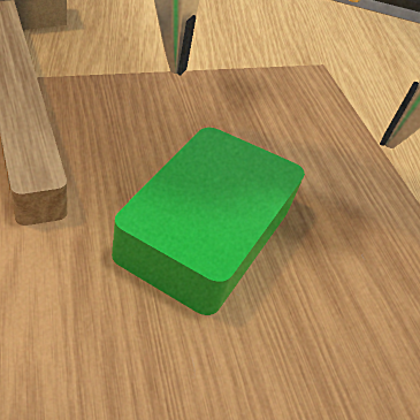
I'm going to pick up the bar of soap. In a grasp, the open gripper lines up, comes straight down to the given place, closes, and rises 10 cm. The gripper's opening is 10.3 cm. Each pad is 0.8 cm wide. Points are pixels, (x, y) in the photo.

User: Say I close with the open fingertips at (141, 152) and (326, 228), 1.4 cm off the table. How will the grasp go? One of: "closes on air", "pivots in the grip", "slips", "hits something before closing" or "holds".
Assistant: holds
